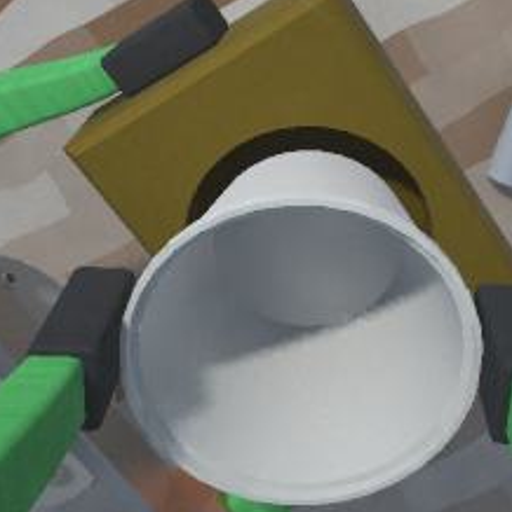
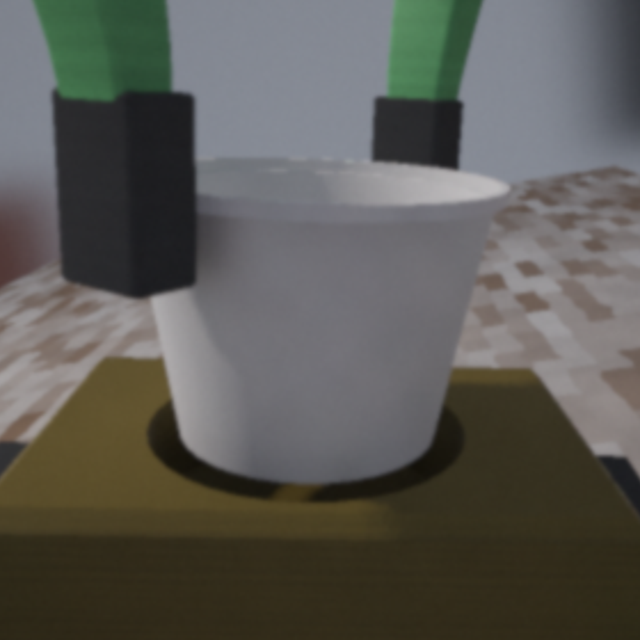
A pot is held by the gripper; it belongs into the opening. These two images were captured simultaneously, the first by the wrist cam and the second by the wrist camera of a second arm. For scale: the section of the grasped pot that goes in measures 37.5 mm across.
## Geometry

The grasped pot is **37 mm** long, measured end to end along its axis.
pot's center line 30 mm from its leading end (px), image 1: (304, 335)
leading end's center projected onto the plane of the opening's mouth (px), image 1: (309, 242)
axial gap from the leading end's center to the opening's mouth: 0.02 cm
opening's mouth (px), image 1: (309, 242)
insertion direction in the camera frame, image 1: [-0.04, -0.32, 0.95]
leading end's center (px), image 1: (309, 242)
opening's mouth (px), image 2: (308, 423)
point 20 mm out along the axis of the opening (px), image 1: (306, 299)
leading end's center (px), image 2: (308, 422)
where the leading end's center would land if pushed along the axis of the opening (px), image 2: (308, 423)
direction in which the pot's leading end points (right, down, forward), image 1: [-0.04, -0.32, 0.95]
